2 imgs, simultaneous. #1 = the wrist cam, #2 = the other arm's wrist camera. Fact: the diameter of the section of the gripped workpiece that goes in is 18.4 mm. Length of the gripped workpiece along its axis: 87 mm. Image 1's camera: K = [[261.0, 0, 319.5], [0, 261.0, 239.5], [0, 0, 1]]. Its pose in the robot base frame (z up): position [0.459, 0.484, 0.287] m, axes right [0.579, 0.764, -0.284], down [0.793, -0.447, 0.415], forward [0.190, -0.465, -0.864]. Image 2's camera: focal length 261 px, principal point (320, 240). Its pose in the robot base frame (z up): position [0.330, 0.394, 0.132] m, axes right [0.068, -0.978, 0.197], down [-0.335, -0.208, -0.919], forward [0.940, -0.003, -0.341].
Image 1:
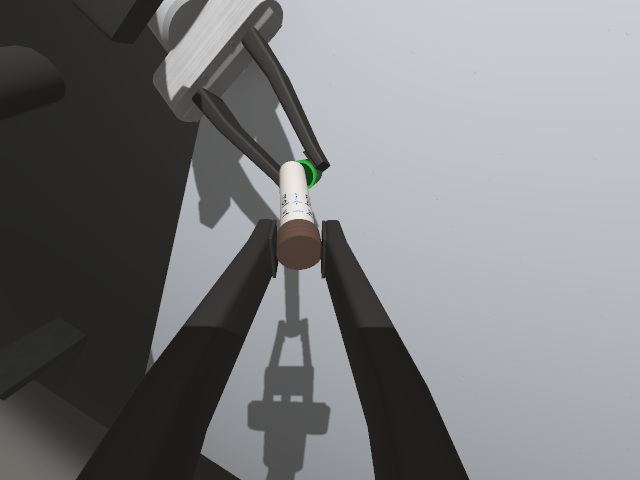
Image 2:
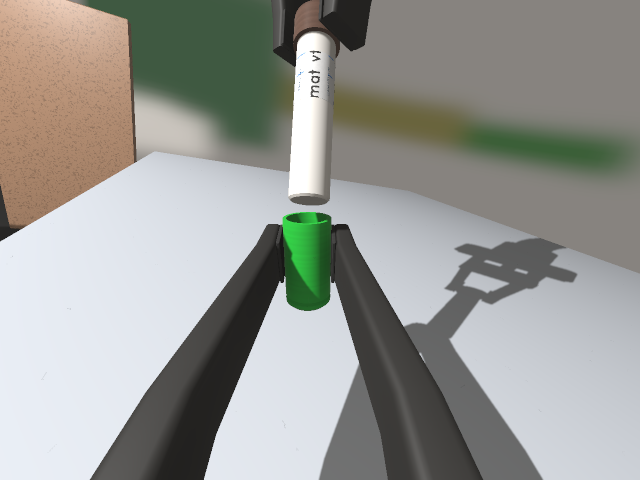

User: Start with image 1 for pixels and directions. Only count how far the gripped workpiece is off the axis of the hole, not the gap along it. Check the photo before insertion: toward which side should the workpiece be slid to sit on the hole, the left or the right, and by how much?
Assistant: The right, 4.2 mm
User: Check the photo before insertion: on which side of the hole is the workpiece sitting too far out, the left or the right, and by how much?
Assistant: The left, 4.2 mm
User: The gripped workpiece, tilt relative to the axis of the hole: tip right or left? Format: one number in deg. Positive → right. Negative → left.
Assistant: -13.9
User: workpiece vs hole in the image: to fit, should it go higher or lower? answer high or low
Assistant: low
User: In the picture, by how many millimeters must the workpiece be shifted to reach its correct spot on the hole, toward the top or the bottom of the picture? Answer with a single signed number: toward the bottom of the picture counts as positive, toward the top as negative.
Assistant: +3.2 mm
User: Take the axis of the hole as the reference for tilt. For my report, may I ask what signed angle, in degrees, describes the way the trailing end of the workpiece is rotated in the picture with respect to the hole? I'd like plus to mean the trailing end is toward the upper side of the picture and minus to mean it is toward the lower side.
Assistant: -21.1°
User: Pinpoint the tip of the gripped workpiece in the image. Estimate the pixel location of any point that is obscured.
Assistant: (292, 172)
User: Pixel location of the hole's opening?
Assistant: (300, 176)
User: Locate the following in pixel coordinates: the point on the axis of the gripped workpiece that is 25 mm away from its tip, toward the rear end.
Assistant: (293, 189)
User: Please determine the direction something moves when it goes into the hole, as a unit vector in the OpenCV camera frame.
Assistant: [0.13, -0.32, 0.94]
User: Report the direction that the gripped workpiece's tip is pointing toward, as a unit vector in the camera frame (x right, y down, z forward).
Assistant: [-0.12, -0.64, 0.76]
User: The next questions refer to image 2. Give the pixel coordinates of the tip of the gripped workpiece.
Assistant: (308, 201)
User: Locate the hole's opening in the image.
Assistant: (307, 217)
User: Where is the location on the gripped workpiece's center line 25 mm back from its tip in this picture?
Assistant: (311, 147)
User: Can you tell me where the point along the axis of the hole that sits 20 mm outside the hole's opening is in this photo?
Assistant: (306, 174)
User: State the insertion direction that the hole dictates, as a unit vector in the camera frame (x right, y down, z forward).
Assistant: [0.00, 0.94, 0.34]
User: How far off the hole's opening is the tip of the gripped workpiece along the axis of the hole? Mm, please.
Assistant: 8.9 mm
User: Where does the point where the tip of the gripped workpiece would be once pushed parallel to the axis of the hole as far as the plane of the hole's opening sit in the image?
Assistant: (309, 220)
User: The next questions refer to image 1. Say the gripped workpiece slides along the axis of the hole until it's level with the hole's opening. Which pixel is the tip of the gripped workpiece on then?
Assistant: (294, 171)
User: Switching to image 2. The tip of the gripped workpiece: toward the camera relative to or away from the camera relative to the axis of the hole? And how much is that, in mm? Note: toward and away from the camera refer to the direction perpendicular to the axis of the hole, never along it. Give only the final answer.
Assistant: 5.2 mm toward
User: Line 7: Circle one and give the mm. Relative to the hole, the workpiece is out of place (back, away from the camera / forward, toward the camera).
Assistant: Forward, toward the camera, 5.2 mm
